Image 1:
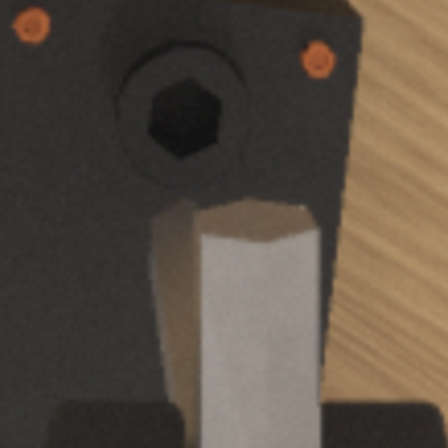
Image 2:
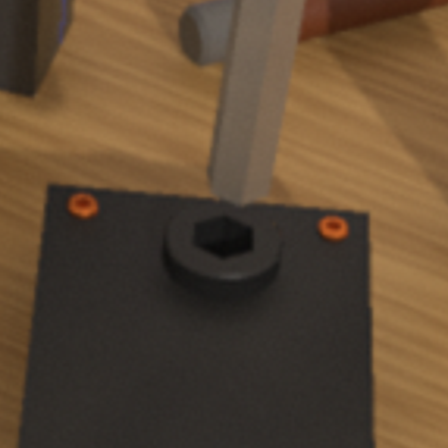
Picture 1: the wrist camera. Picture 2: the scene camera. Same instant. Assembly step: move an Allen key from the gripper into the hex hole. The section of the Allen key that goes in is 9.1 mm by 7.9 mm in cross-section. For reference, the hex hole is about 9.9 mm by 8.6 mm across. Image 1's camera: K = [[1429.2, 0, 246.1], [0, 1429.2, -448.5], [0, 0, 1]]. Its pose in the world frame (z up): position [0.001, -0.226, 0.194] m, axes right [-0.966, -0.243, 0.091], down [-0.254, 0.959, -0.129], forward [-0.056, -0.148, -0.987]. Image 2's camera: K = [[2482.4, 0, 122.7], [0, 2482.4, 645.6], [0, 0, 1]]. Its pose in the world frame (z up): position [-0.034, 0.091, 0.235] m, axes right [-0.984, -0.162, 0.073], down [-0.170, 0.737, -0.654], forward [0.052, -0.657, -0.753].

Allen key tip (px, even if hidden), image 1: (184, 238)
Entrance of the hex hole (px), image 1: (185, 118)
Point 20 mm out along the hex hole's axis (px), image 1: (194, 166)
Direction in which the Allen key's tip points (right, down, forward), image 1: [-0.12, 0.12, 0.99]
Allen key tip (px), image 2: (237, 186)
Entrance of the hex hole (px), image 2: (223, 237)
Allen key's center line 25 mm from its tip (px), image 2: (264, 30)
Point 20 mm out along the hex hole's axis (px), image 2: (239, 121)
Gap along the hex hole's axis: 0.0159 m
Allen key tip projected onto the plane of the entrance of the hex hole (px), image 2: (224, 277)
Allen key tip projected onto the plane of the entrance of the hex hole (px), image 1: (177, 193)
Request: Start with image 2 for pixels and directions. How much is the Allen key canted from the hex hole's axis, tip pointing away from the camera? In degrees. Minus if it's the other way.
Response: 0.0
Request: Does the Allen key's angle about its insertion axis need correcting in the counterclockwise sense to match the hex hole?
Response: No.
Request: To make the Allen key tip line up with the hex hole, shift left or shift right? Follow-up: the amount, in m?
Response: Left, 0.0009 m
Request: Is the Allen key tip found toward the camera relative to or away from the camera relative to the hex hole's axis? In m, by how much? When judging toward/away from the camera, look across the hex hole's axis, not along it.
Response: Toward, 0.0087 m
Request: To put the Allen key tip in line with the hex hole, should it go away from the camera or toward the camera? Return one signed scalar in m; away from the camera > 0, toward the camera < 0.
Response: 0.0087
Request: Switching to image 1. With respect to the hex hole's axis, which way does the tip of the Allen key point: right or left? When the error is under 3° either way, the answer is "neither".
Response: neither
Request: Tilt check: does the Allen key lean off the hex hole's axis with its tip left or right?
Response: Left
